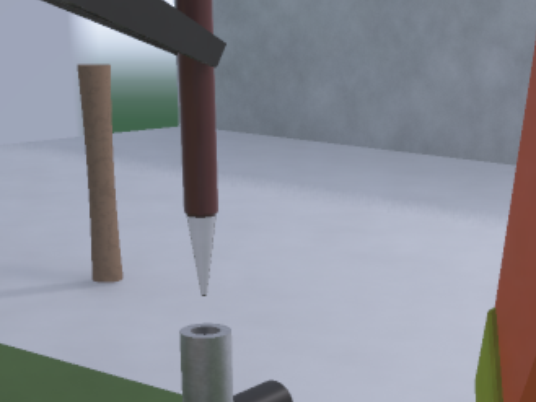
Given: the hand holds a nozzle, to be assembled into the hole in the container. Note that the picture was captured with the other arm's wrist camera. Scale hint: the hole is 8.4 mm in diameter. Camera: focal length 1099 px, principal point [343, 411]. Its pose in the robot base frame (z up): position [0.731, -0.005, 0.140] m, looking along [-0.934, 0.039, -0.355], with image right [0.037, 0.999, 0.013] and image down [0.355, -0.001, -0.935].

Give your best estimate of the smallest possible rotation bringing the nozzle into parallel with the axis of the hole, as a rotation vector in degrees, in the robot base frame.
[0, 1, 0]
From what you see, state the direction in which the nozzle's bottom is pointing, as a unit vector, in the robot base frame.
[0.01, 0.00, -1.00]
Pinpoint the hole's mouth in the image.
[205, 330]
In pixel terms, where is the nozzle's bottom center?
[204, 295]
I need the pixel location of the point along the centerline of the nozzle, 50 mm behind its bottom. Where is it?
[197, 108]
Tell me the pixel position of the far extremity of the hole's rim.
[205, 326]
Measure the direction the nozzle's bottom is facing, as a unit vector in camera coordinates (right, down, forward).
[-0.01, 0.94, 0.34]
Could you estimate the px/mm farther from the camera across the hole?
1.0
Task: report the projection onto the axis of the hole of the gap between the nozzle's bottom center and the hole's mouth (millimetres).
10.3 mm
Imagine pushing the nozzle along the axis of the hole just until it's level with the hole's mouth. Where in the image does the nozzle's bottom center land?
[205, 331]
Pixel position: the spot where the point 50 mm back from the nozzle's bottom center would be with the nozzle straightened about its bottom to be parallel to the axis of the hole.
[197, 109]
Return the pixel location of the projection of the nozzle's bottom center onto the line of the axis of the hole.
[204, 294]
